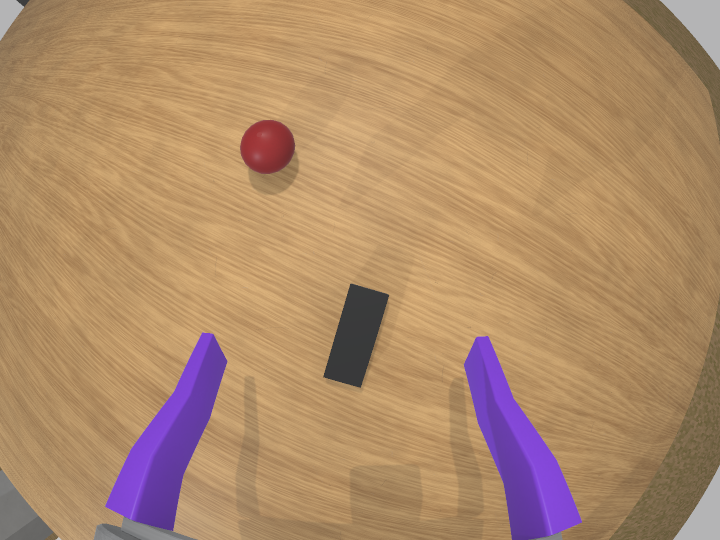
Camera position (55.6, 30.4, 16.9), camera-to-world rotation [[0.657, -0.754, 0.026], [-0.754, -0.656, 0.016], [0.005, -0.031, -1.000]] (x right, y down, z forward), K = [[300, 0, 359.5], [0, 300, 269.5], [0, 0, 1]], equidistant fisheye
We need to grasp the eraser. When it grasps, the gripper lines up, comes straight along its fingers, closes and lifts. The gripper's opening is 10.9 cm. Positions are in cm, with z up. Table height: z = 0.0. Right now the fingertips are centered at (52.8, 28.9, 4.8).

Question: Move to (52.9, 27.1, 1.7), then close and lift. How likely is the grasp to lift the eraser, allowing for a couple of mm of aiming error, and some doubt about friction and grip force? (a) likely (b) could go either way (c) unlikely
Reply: a

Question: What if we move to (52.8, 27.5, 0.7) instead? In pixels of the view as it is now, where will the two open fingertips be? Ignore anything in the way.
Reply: (268, 349) and (459, 349)

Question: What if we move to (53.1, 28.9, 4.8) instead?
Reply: (224, 343) and (473, 346)

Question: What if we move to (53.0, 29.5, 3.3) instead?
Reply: (226, 331) and (452, 334)

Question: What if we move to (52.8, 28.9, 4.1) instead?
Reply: (227, 345) and (463, 348)

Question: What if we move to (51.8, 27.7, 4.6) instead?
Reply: (229, 379) and (470, 382)

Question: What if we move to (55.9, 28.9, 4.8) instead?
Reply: (261, 297) and (511, 297)

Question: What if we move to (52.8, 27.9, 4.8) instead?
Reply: (236, 363) and (483, 364)
